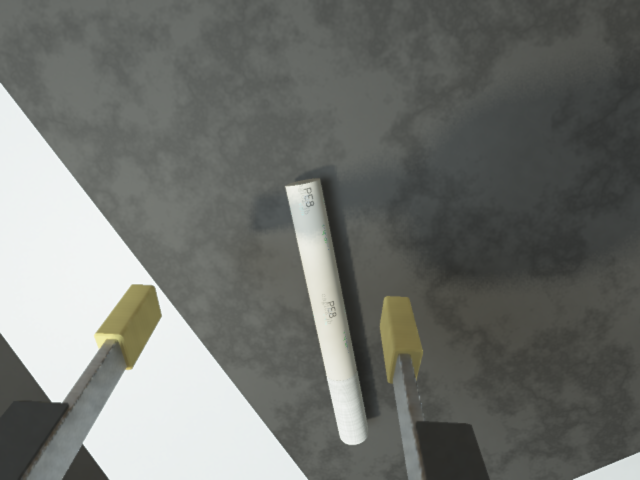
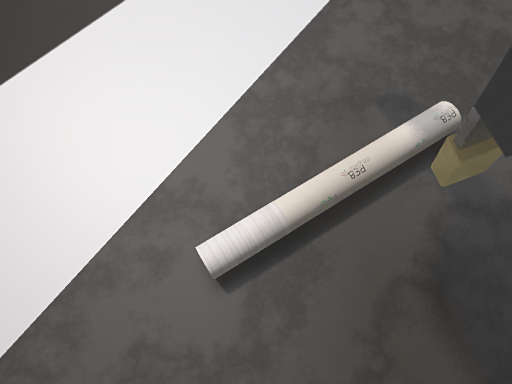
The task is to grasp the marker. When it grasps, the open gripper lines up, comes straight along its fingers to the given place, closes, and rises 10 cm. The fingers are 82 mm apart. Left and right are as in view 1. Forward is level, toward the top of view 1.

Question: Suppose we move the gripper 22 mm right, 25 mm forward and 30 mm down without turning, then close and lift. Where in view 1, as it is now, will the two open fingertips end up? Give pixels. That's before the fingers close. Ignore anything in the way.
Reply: (233, 218) and (426, 227)

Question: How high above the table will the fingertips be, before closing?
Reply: 23 mm

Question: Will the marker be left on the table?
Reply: Yes.

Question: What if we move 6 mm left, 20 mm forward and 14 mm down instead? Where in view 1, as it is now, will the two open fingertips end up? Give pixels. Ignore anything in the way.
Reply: (154, 238) and (363, 248)

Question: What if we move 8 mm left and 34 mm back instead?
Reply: (149, 379) and (357, 390)

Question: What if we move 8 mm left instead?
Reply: (137, 300) and (359, 311)

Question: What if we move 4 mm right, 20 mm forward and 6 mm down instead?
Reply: (172, 245) and (393, 256)

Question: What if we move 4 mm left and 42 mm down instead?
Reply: (189, 263) and (361, 271)

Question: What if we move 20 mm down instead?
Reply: (180, 280) and (375, 289)

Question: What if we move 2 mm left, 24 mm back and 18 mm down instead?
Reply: (177, 335) and (367, 344)
